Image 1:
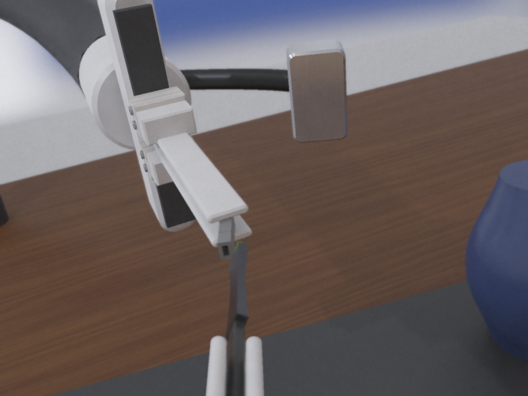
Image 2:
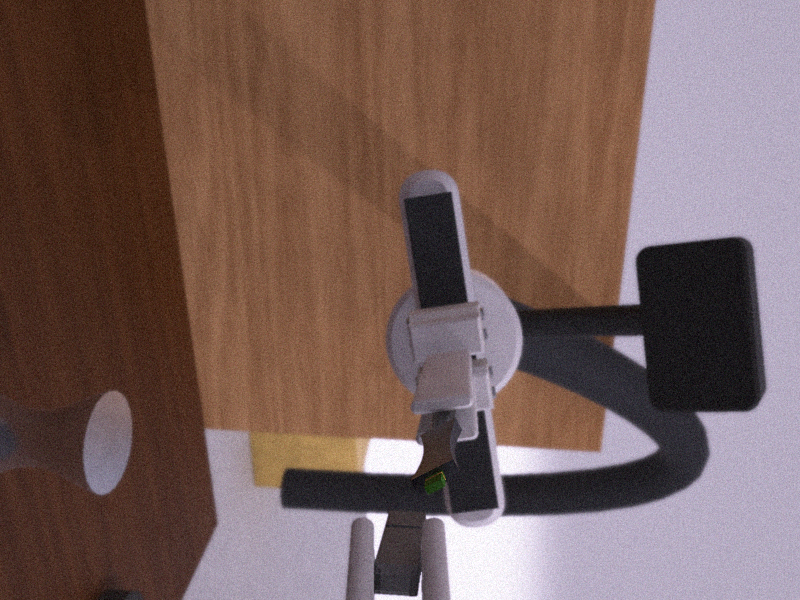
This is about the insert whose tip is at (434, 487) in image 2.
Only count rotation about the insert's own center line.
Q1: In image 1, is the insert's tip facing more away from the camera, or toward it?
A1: Away

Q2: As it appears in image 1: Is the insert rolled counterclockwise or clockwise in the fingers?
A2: Clockwise

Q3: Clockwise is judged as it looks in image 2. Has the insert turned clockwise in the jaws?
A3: No

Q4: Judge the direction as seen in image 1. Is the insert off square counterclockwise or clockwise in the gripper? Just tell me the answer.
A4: Clockwise

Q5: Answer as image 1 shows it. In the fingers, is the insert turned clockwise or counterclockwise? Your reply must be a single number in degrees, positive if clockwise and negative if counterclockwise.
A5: +19

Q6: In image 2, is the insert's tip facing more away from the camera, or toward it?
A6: Toward
